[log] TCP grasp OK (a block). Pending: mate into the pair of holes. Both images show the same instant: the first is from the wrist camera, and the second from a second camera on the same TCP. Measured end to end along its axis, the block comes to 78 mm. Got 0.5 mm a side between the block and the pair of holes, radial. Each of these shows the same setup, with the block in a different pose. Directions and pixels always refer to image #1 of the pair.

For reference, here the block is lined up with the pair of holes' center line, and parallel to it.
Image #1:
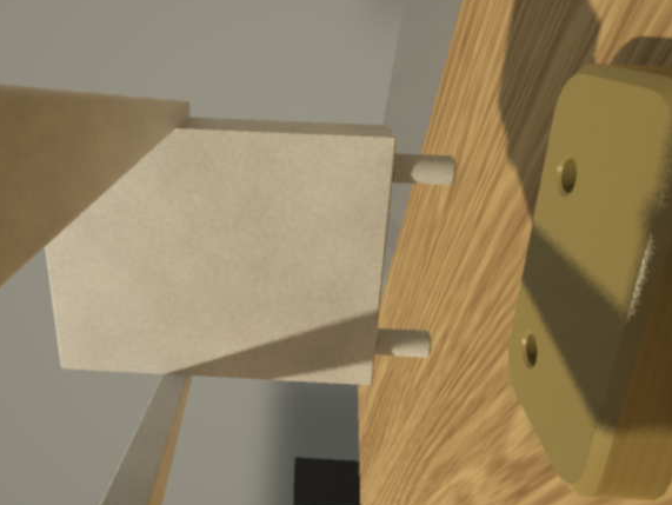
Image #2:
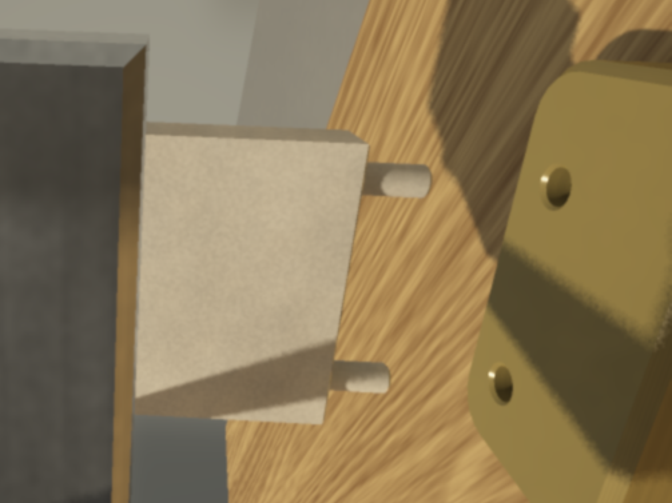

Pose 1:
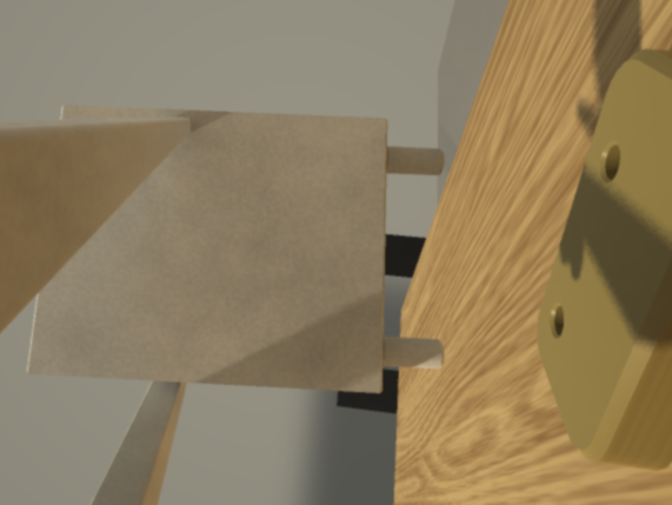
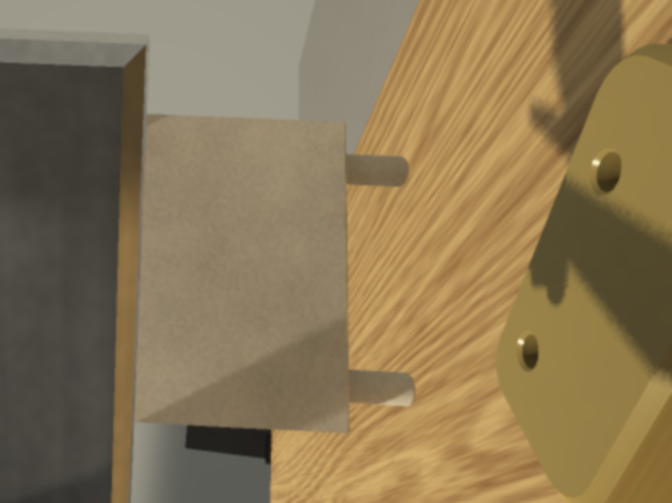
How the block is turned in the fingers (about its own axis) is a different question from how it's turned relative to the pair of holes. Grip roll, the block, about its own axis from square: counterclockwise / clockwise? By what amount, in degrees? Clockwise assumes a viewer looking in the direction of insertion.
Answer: counterclockwise, 30 deg

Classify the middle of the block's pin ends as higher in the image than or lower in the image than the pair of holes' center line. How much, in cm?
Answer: lower, 0.41 cm

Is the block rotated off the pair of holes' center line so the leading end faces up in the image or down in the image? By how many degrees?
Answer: up, 3 deg
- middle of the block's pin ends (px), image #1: [441, 255]
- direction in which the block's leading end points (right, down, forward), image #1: [1.00, 0.05, -0.02]
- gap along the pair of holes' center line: 2.87 cm

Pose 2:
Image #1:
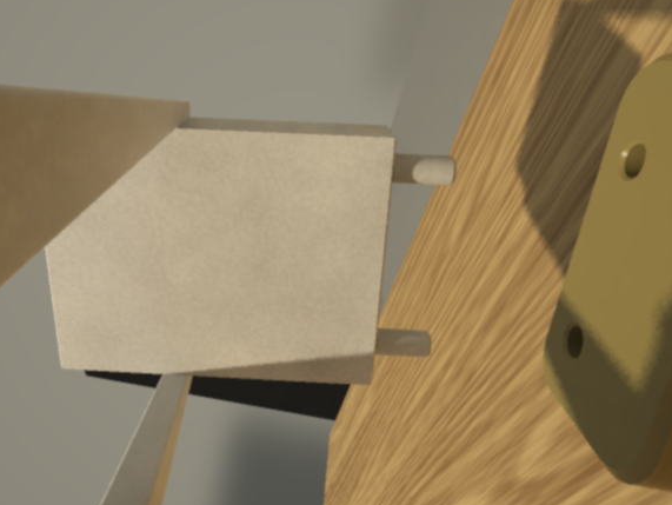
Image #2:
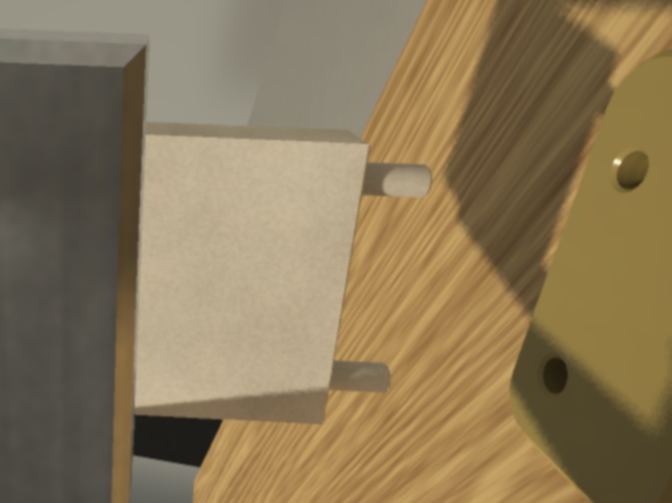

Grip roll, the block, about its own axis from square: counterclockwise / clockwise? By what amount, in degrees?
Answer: 0 deg

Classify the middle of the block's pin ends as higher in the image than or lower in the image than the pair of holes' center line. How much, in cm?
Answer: lower, 0.72 cm

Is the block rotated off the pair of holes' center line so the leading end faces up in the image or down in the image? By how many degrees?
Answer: up, 8 deg
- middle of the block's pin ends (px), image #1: [440, 262]
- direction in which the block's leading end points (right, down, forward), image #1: [1.00, 0.05, -0.02]
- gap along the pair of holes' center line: 3.09 cm

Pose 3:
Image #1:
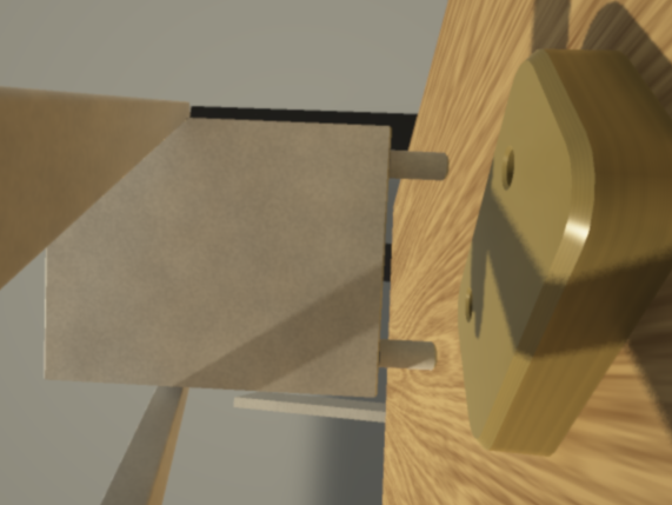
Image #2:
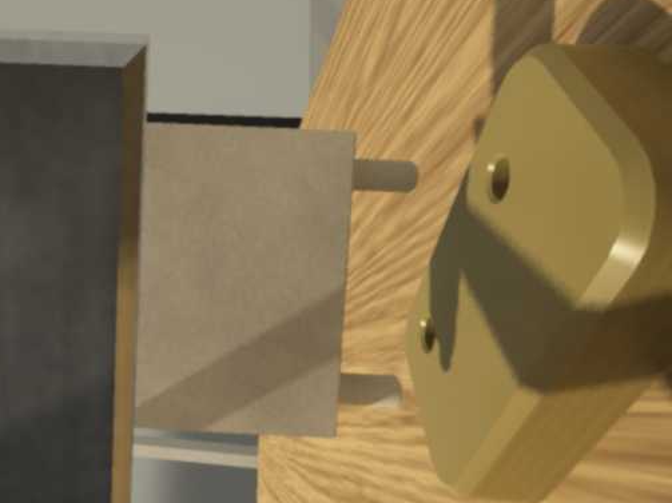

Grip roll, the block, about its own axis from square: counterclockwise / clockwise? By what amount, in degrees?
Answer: counterclockwise, 16 deg

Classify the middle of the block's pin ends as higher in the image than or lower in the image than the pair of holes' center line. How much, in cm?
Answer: lower, 0.42 cm

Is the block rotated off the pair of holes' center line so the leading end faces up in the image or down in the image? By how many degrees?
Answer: up, 1 deg
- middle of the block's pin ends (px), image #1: [440, 262]
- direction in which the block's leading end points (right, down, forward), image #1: [1.00, 0.05, -0.02]
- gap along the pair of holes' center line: 0.87 cm

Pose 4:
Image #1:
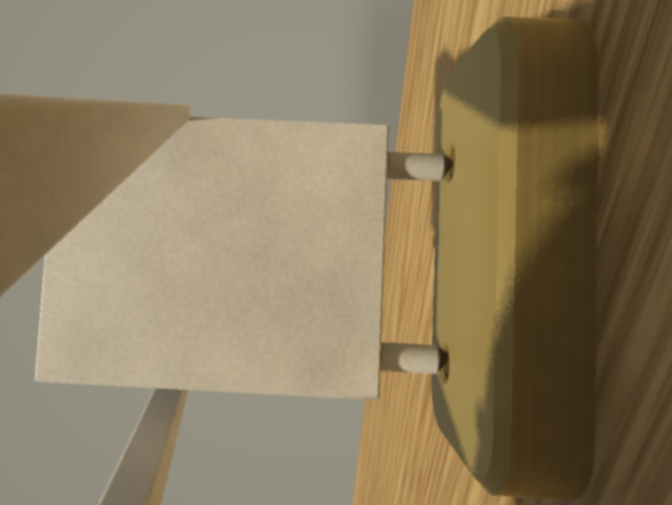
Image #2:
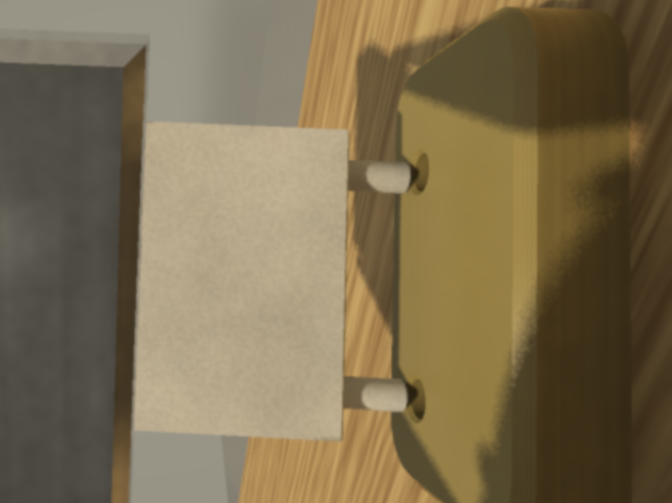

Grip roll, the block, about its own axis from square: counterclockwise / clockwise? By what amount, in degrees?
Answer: counterclockwise, 24 deg

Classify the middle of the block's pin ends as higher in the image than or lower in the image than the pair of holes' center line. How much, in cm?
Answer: lower, 0.03 cm

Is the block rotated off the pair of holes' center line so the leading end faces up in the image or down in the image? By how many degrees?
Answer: 0 deg
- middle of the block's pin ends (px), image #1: [440, 262]
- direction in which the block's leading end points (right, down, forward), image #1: [1.00, 0.05, -0.02]
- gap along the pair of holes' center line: 0.01 cm

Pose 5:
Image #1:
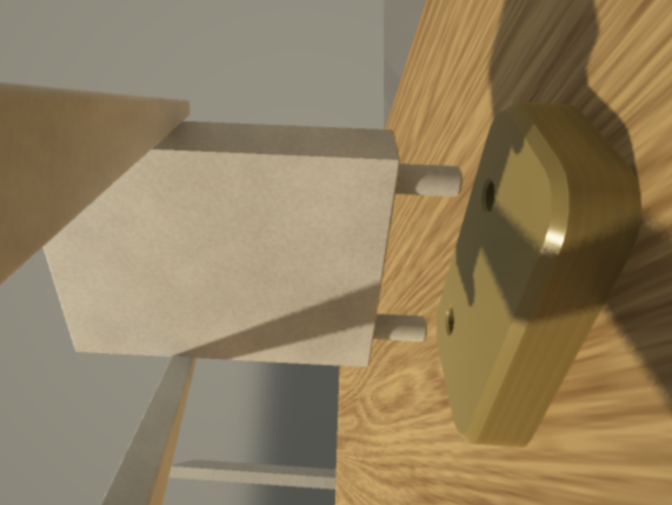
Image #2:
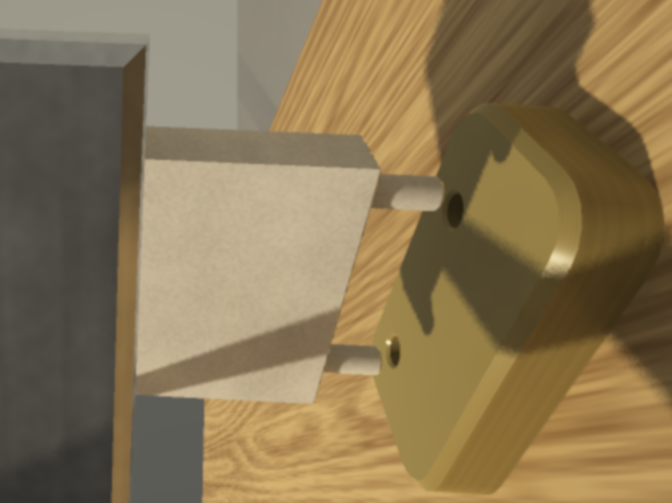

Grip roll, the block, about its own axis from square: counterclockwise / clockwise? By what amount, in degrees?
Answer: clockwise, 15 deg

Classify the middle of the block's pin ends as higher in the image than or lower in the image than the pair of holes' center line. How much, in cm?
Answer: lower, 0.02 cm

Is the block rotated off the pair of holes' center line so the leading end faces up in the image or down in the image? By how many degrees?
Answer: up, 1 deg
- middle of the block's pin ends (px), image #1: [440, 262]
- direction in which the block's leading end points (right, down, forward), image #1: [1.00, 0.05, -0.02]
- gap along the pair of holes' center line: 1.12 cm
